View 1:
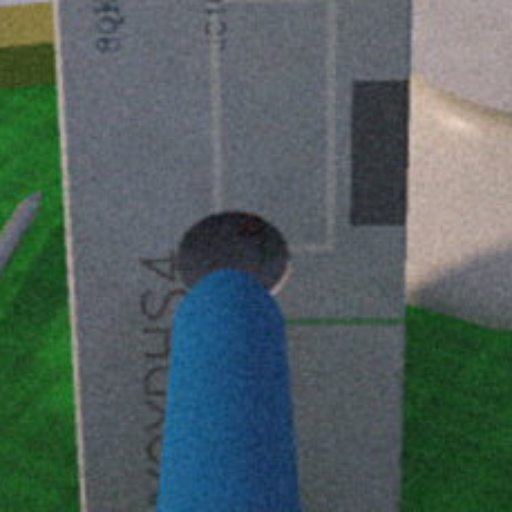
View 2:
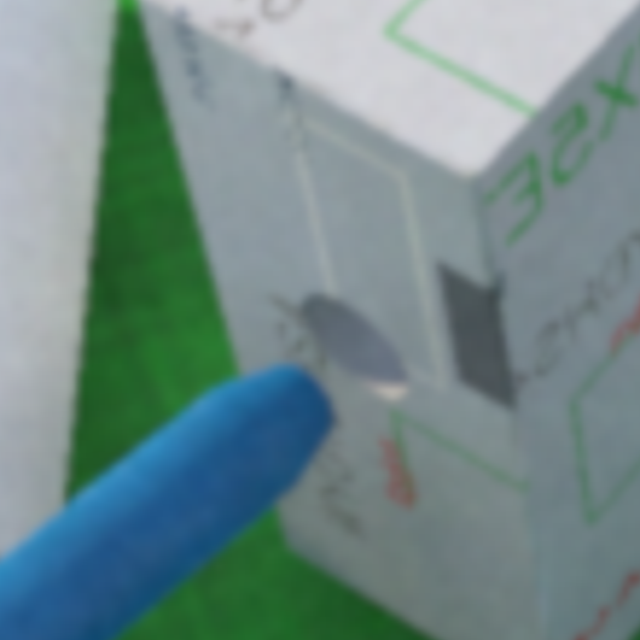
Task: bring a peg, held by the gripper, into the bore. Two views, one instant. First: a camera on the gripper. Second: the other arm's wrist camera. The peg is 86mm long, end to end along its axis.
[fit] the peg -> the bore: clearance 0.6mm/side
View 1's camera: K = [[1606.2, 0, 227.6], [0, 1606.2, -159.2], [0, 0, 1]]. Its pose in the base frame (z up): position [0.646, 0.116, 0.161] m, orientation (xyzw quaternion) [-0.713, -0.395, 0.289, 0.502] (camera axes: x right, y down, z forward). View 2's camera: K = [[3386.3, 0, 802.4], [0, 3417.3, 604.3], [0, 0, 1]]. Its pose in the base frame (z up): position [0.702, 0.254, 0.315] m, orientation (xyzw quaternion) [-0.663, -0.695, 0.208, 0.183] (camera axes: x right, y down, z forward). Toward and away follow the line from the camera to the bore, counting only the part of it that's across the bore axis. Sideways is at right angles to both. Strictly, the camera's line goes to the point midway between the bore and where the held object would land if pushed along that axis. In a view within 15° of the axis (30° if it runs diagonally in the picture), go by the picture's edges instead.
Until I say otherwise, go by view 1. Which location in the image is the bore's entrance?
(233, 260)
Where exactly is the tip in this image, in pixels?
(228, 304)
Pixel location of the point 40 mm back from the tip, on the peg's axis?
(228, 487)
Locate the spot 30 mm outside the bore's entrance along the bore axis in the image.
(231, 443)
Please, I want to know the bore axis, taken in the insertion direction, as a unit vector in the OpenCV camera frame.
[0.01, -0.33, 0.94]
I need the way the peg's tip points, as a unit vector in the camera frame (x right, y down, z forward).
[0.00, -0.09, 1.00]
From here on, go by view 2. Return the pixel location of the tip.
(301, 400)
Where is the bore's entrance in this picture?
(355, 345)
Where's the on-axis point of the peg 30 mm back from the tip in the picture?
(83, 577)
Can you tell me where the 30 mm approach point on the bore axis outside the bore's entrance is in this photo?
(148, 567)
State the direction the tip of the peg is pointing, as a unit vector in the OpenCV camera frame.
[0.55, -0.56, 0.62]
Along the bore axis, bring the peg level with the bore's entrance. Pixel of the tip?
(351, 346)
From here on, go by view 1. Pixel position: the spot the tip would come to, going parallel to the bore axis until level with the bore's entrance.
(229, 264)
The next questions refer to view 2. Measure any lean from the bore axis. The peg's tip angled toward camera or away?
away
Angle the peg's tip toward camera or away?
toward
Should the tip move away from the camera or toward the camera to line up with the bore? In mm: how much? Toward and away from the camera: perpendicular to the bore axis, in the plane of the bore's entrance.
Toward, 0.7 mm
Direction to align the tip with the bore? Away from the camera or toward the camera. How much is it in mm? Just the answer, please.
Toward, 0.7 mm
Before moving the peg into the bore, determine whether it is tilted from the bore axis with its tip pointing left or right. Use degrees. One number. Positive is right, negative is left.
+6
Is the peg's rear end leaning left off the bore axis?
Yes
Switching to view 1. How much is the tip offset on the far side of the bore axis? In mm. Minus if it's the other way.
+0.5
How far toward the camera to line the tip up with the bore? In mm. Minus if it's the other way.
+0.5
